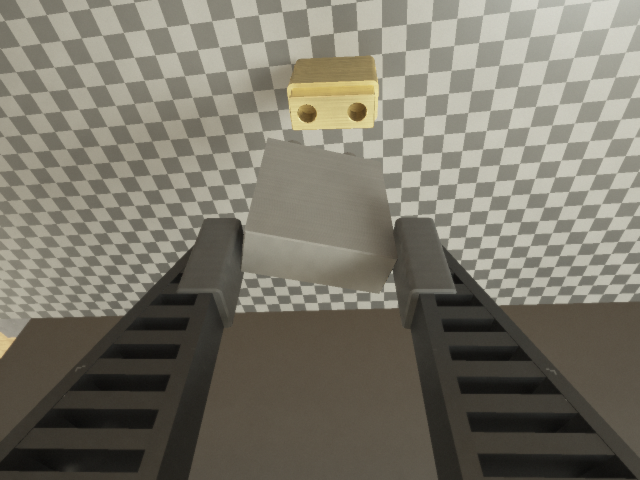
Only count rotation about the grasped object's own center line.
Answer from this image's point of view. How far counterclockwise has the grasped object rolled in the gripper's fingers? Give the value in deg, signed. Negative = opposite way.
-14

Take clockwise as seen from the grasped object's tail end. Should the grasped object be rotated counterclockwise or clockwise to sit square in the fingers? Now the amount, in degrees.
counterclockwise, 14 deg
